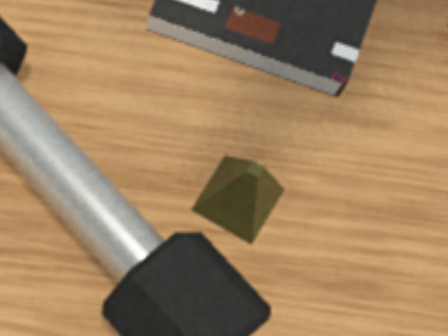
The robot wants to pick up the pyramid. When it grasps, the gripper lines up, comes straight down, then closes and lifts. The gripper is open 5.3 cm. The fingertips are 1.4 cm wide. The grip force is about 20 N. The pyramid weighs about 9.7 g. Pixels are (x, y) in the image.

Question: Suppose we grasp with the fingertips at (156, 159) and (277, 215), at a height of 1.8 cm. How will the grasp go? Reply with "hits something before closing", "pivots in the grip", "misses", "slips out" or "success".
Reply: success
